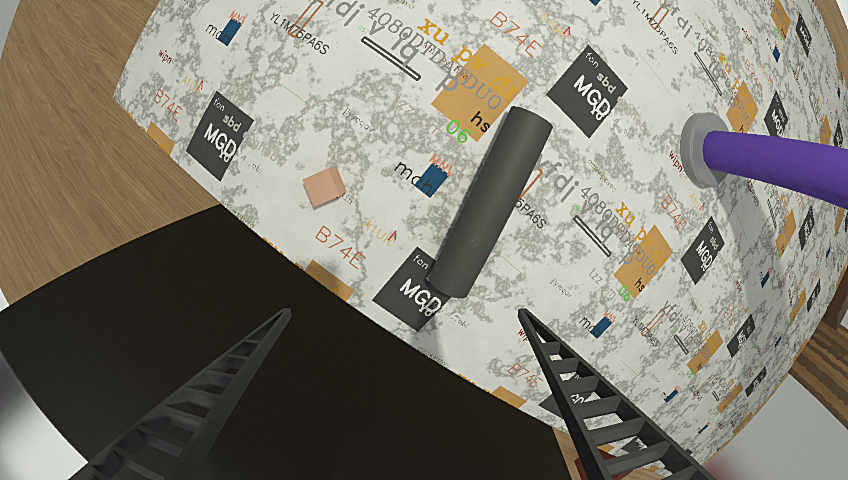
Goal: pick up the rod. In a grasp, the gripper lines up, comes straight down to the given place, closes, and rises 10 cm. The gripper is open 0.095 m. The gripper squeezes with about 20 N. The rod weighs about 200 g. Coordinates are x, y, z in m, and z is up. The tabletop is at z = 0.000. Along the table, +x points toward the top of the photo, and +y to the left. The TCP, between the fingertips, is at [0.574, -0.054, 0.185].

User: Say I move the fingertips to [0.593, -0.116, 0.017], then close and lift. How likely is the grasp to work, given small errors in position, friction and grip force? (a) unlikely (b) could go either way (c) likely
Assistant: c
